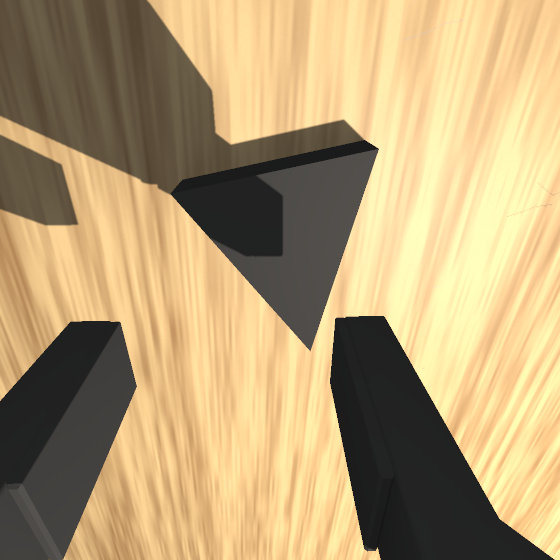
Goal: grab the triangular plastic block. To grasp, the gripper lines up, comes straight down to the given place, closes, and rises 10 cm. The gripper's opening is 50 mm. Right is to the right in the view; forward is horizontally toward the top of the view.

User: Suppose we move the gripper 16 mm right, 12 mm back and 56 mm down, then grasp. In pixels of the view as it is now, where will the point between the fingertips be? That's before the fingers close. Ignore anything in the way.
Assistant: [285, 282]

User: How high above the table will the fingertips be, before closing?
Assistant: 11 mm

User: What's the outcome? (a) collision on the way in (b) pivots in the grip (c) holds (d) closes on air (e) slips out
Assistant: c

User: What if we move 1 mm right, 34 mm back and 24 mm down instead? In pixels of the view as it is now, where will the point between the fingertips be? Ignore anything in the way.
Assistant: [246, 384]

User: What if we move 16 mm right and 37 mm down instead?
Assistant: [288, 280]

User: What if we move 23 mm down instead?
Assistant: [238, 304]

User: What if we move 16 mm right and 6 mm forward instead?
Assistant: [295, 330]

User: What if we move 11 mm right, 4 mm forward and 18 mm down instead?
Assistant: [274, 299]

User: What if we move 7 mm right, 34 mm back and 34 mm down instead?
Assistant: [264, 364]

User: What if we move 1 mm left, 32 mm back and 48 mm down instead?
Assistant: [244, 337]

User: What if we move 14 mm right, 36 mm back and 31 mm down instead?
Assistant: [282, 372]
